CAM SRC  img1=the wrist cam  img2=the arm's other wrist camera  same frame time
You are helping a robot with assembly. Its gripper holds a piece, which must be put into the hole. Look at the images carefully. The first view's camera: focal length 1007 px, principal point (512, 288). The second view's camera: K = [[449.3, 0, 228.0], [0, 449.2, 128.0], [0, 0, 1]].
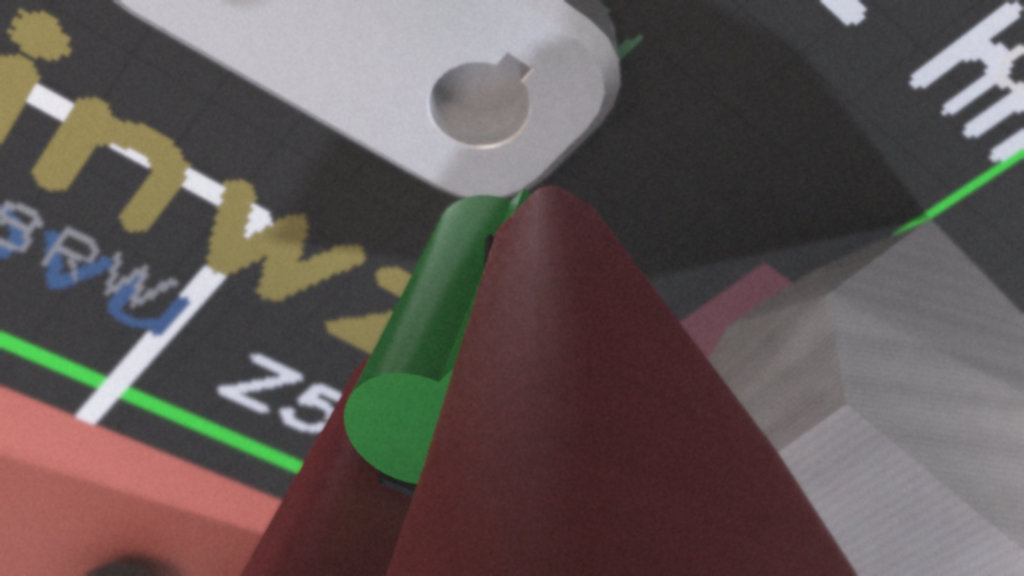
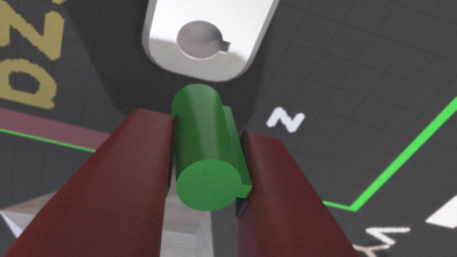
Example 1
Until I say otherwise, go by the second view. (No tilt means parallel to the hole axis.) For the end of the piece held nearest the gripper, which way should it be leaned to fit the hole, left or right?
left
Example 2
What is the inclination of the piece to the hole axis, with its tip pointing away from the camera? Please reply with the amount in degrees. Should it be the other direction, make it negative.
15
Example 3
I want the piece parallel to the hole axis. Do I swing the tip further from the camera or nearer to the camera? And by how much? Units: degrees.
15° nearer
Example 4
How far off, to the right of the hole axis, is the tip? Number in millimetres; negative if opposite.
0.5
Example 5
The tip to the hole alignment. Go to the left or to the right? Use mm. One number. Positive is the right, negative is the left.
-0.5
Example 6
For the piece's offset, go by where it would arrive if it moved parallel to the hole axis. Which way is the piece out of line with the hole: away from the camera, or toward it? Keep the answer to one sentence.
It is out of line away from the camera.
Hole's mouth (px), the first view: (479, 106)
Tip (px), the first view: (489, 244)
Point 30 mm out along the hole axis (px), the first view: (469, 316)
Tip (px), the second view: (196, 106)
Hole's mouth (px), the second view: (200, 40)
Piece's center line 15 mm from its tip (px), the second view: (203, 147)
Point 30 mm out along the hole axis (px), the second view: (192, 134)
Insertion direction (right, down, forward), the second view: [0.00, -0.71, 0.70]
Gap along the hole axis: 20.8 mm
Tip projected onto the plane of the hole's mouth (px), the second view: (201, 45)
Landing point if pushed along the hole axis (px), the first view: (493, 108)
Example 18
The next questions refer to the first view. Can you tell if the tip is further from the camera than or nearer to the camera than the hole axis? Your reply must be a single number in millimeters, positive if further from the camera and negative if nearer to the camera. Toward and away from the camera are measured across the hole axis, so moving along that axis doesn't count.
0.2
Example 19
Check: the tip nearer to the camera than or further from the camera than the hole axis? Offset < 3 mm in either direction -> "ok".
ok
